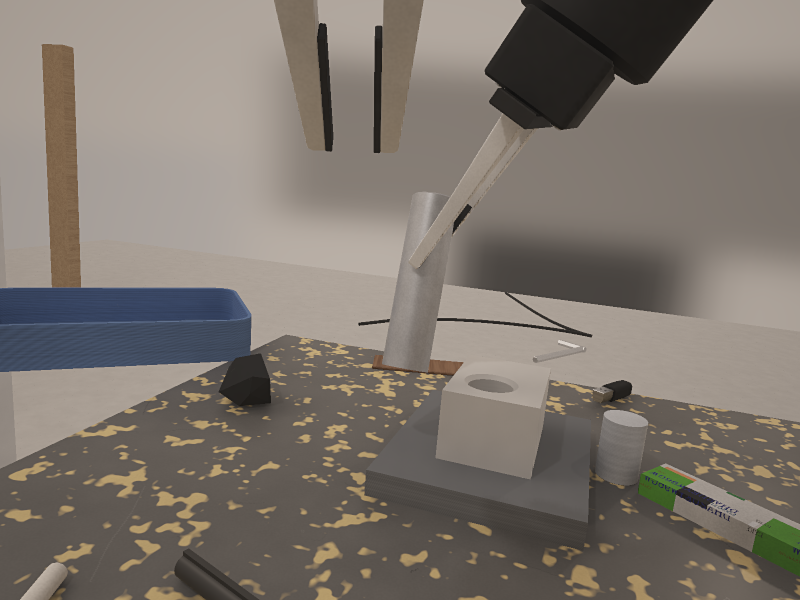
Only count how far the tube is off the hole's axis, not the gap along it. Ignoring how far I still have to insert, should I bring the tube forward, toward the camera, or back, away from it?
I should bring it back.
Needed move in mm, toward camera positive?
-14 mm
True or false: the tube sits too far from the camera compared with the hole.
False
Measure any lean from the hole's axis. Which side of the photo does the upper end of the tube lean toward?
The right.
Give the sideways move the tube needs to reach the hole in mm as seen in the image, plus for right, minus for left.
+40 mm
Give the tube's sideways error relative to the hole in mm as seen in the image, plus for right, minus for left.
-40 mm
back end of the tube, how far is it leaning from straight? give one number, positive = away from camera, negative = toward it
+17°
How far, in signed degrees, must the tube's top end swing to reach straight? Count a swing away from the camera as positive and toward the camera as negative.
-17°
